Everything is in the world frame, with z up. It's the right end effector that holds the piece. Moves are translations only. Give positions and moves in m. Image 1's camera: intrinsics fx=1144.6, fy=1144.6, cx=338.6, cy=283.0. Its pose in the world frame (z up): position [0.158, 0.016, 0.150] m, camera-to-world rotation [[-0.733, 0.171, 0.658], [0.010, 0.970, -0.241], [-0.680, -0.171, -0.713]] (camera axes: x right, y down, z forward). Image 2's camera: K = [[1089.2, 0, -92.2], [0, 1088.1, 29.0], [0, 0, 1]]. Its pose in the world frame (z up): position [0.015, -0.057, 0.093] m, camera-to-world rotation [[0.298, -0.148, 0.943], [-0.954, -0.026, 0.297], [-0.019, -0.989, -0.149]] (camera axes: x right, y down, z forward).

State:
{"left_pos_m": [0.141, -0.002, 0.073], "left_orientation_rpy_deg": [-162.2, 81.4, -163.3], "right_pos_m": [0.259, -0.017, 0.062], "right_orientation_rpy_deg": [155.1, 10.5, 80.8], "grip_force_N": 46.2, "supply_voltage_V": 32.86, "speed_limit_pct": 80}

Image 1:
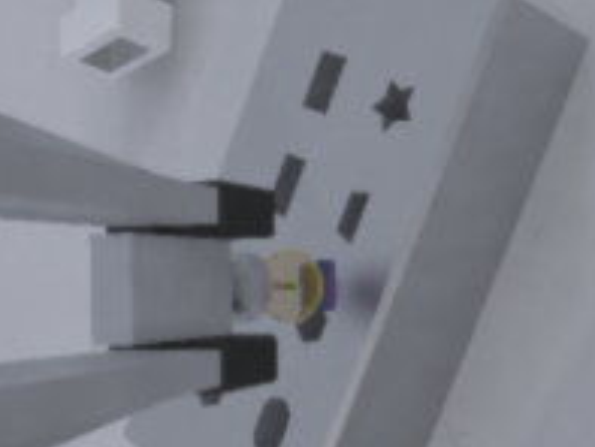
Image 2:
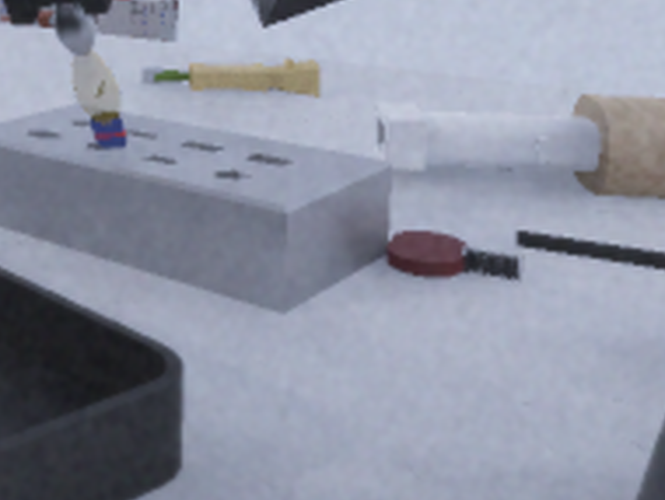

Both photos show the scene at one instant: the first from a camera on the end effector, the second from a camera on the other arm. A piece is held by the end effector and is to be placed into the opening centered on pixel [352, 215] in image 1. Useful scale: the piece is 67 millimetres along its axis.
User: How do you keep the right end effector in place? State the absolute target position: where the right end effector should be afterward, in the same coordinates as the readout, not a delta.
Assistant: [0.259, -0.017, 0.062]
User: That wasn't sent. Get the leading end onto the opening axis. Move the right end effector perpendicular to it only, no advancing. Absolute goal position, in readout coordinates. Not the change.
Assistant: [0.256, -0.028, 0.062]
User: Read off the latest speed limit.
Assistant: 80%
